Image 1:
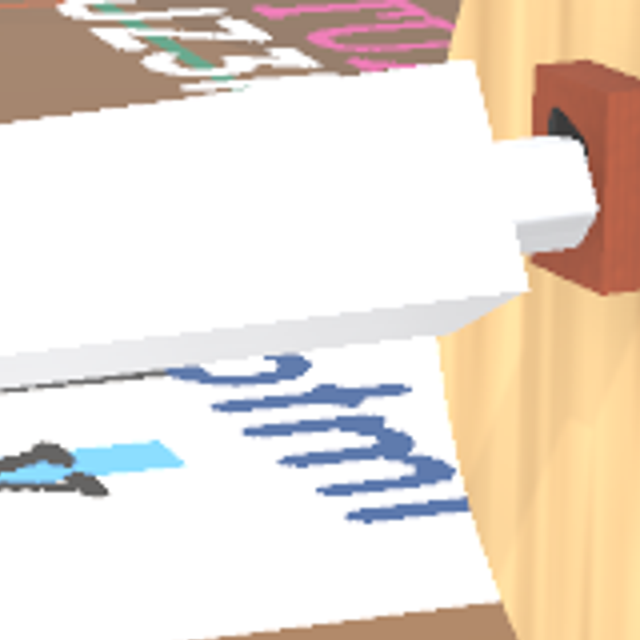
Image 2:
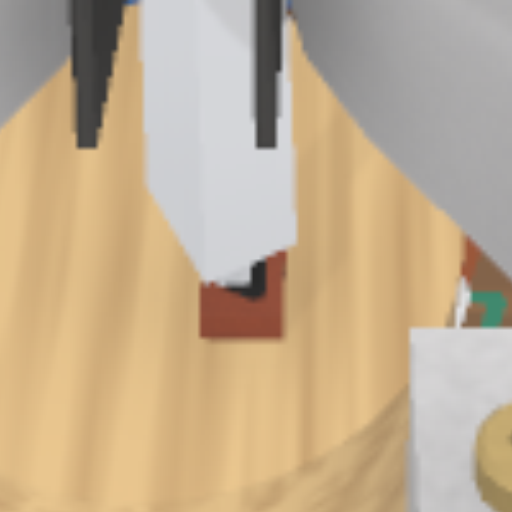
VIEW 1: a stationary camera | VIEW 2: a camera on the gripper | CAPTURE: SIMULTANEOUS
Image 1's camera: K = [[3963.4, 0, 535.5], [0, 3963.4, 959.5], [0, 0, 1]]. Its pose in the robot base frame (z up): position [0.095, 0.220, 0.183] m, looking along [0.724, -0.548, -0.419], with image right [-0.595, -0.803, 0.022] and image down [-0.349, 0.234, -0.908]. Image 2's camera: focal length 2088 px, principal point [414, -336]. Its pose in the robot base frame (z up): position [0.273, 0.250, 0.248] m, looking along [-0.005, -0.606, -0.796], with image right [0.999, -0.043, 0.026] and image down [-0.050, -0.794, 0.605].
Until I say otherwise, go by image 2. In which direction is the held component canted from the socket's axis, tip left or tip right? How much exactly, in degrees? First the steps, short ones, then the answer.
Tip at [222, 264]
20 mm back along its center line: [216, 111]
If it were straight, that would be at [223, 111]
The difference has a component of 6.4 px left
At about 12.36 px/mm, that's 6.4 / 12.36 = 0.5 mm
Its rear end leans asin(0.5 / 20) = 1° that way, so its tip points right
Final answer: Right, 1°
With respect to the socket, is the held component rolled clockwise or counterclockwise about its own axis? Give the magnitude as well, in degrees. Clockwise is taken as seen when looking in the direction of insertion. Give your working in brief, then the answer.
Across its tip, its midline runs from [208, 271] to [237, 258]
Matched to the socket, that would run from [206, 264] to [238, 264]
So it's rolled about 29° counterclockwise
Final answer: Counterclockwise, 29°
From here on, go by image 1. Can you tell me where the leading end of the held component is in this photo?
[577, 184]
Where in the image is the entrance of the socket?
[567, 180]
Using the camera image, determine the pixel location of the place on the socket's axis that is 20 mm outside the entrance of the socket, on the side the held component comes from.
[216, 222]
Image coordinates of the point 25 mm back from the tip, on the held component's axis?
[135, 241]
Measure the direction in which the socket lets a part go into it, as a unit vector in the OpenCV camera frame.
[0.86, -0.20, 0.47]
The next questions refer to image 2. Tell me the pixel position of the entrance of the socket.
[243, 266]
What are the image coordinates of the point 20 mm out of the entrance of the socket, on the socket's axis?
[245, 114]
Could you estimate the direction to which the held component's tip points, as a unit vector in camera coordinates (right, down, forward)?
[-0.03, 0.80, 0.61]
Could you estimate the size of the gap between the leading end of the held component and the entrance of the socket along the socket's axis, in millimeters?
0.5 mm
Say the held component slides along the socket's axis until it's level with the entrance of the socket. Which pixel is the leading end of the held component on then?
[222, 268]
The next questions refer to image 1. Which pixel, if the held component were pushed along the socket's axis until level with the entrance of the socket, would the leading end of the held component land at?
[586, 183]
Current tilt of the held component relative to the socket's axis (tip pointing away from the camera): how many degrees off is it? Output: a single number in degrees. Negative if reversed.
1
